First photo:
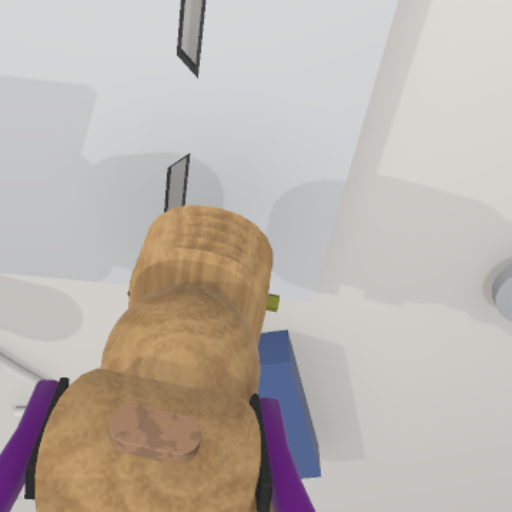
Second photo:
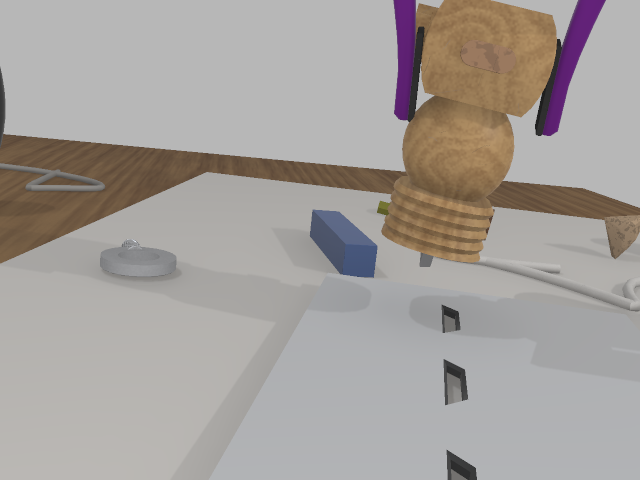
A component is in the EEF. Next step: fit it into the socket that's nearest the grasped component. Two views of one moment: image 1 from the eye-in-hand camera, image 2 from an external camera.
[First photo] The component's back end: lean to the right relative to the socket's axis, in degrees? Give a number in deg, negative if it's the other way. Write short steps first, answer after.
Tip at (210, 253)
50 mm back along its center line: (171, 405)
If it were straight, that would be at (202, 411)
The difference has a component of 31.0 px to the left
At about 4.45 px/mm, that's 31.0 / 4.45 = 7.0 mm
Its back end leans asin(7.0 / 50) = 8° that way, so its tip points to the right
So: -8

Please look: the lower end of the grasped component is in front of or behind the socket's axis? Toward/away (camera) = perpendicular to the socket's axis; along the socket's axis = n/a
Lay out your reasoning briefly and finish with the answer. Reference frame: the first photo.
The first photo: tip at (210, 253), socket at (175, 197)
The second photo: tip at (425, 258), socket at (450, 319)
Let g be the gap along the axis, d the offset away from the first photo's camera, and s the offset to the right in the first photo
s ≈ 11.7 mm
In the first photo it looks 14.4 mm out along the axis: 0.65 g + 0.76 d - 0.03 s = 14.4
In the second photo it looks 19.5 mm out along the axis: 0.96 g + 0.29 d - 0.02 s = 19.5
Solving: g = 19.8 mm, d = 2.5 mm
So: behind
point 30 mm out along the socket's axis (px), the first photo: (166, 269)
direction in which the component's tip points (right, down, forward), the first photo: [0.16, -0.58, 0.80]
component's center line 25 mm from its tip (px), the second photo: (445, 191)
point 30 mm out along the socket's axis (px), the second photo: (463, 236)
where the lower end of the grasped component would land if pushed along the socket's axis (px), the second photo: (417, 312)
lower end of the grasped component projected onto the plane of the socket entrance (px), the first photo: (213, 206)
